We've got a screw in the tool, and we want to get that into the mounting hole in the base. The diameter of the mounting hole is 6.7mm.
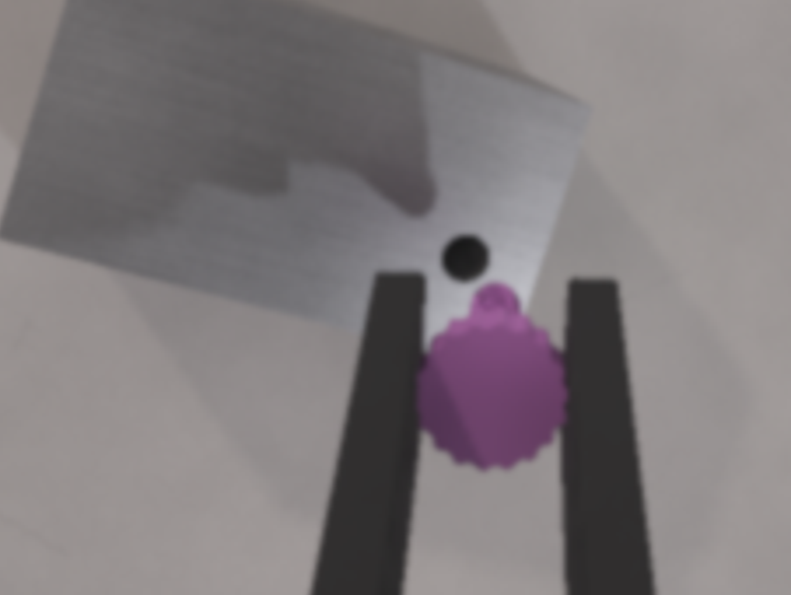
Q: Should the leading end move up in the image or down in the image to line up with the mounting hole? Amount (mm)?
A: 1 mm up

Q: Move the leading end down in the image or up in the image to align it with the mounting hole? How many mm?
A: 1 mm up

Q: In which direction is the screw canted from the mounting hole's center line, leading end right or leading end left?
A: Right

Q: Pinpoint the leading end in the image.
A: (495, 305)

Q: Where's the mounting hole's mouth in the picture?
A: (465, 258)

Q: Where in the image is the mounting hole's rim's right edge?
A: (490, 257)

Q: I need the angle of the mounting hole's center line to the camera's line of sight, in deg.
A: 16

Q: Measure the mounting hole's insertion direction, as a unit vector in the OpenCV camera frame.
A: [-0.24, -0.18, 0.95]

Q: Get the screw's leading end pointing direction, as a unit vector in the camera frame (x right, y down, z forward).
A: [-0.04, -0.18, 0.98]

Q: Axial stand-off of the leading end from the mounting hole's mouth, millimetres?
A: 21 mm

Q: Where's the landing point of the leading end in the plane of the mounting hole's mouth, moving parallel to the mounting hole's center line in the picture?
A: (465, 262)

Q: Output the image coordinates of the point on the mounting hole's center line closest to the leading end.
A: (495, 300)

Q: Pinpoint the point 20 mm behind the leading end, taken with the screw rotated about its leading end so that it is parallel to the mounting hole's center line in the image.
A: (531, 356)
